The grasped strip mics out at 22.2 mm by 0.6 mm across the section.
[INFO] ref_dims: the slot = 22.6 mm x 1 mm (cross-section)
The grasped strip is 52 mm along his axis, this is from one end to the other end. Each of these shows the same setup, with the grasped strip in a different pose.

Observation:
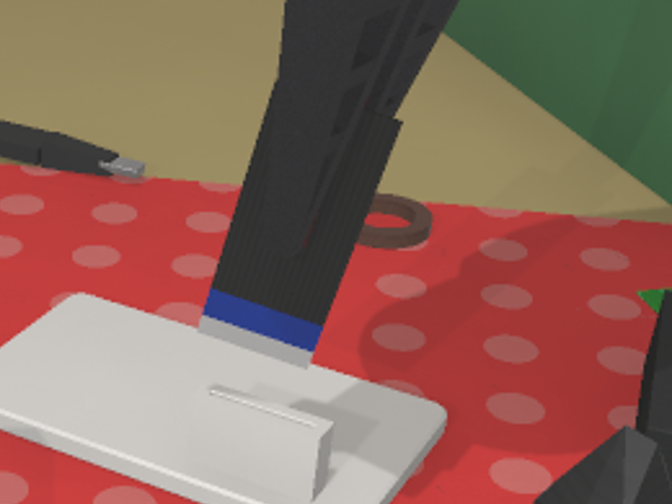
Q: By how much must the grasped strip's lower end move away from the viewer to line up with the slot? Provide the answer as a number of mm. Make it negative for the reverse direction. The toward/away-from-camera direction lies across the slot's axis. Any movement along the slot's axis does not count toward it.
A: +2
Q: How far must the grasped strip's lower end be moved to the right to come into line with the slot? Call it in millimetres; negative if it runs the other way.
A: +3
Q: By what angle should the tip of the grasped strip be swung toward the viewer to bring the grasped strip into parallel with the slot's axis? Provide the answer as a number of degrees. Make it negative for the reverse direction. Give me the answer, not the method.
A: +4.0
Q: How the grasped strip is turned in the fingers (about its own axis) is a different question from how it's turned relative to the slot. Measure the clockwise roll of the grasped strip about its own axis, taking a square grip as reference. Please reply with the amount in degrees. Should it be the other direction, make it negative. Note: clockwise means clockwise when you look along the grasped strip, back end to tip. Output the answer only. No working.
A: -21.2
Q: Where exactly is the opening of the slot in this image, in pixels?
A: (261, 408)

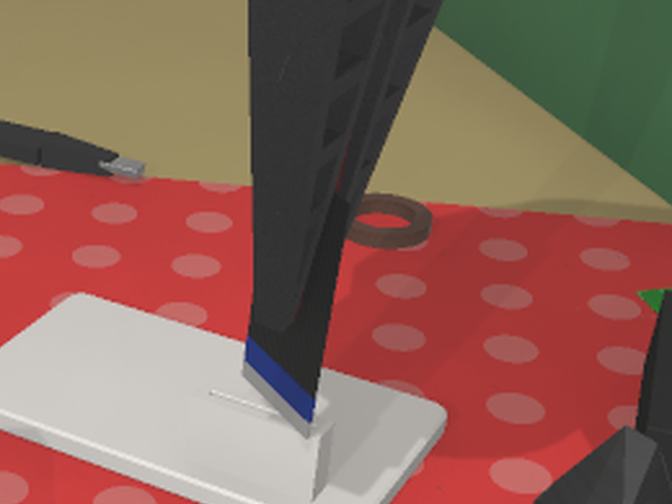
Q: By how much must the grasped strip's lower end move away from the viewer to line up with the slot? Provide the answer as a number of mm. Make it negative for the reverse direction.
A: +1
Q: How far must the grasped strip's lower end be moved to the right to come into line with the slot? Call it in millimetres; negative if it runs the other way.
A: -3
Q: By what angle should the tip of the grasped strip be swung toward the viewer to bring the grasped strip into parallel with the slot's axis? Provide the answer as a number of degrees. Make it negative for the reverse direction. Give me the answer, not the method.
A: +7.3
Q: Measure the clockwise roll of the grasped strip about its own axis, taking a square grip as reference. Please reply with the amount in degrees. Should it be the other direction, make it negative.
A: +27.6
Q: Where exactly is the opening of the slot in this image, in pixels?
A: (261, 408)

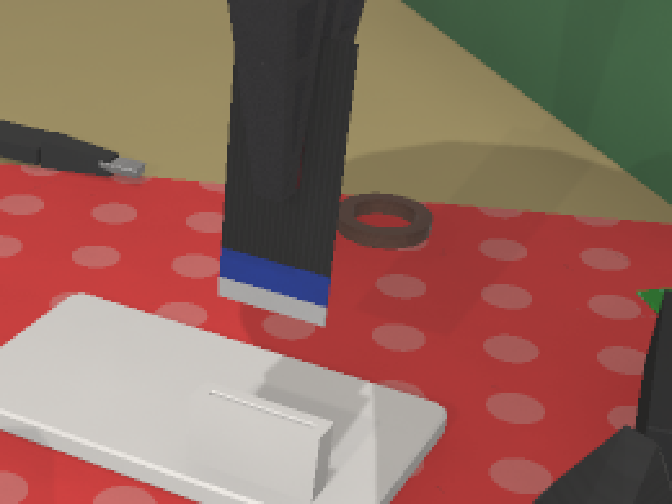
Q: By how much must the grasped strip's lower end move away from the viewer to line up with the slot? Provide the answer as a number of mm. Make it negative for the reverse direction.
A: 0
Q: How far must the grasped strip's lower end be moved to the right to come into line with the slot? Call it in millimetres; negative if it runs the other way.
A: 0
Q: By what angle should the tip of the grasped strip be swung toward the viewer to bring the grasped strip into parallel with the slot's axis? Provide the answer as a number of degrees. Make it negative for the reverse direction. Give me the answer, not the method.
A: 0.0
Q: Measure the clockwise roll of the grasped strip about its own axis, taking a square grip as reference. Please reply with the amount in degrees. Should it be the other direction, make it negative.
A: 0.0
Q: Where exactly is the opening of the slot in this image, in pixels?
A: (261, 408)

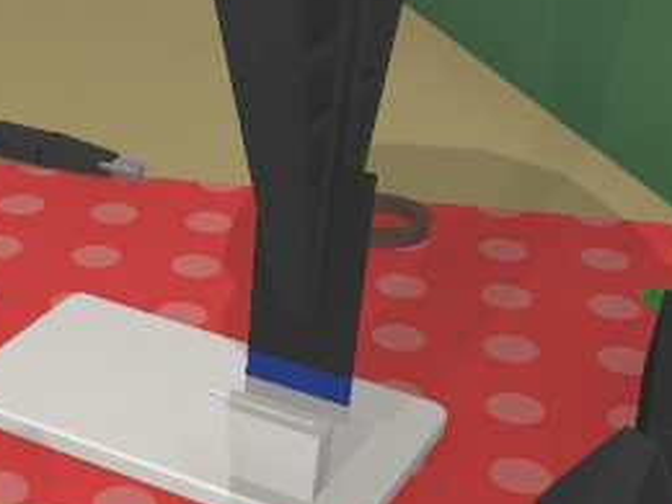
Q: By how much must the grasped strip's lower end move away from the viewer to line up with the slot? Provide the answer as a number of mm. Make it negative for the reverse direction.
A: -2
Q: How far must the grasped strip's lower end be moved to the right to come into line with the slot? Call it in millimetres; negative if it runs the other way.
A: -7
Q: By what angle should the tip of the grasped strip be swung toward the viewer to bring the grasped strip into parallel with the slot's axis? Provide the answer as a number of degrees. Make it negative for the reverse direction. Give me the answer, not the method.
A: +1.5
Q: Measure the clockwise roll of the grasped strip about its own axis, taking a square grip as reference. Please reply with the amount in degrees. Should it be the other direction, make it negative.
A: 0.0
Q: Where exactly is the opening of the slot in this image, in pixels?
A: (261, 408)
